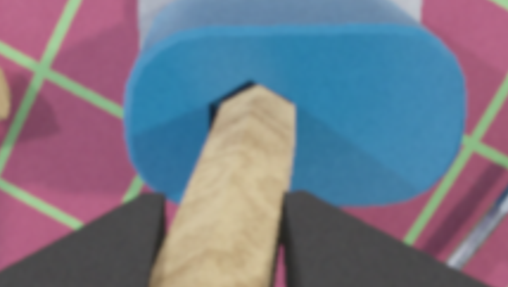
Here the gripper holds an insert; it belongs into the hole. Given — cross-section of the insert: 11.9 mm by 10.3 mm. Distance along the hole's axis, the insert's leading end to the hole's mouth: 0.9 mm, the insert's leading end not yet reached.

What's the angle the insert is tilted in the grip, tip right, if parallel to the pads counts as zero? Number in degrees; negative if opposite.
8

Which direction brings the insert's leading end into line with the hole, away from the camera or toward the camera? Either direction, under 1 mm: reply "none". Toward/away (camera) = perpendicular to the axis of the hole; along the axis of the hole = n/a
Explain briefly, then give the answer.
Tip at (258, 124), hole at (250, 126)
Gap along the axis ≈ 0.9 mm
Pushed straight in, it lands at (258, 122)
Its miss has a component of 2.5 px toward the camera
Scale that way ≈ 6.48 px/mm
Offset = 2.5 / 6.48 = 0.4 mm
Answer: none

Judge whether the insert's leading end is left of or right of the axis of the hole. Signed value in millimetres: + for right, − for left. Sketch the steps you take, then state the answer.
Tip at (258, 124), hole at (250, 126)
Gap along the axis ≈ 0.9 mm
Pushed straight in, it lands at (258, 122)
Its miss has a component of 8.2 px right
Scale that way ≈ 6.88 px/mm
Offset = 8.2 / 6.88 = 1.2 mm
Answer: 1.2

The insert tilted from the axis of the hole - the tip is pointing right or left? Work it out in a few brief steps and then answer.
Tip at (258, 124)
30 mm back along its center line: (234, 216)
If it were straight, that would be at (271, 213)
The difference has a component of 36.6 px left
At about 9.19 px/mm, that's 36.6 / 9.19 = 4.0 mm
Its back end leans asin(4.0 / 30) = 8° that way, so its tip points right
Answer: right

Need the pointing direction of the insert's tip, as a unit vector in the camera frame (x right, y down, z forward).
[0.17, -0.21, 0.96]
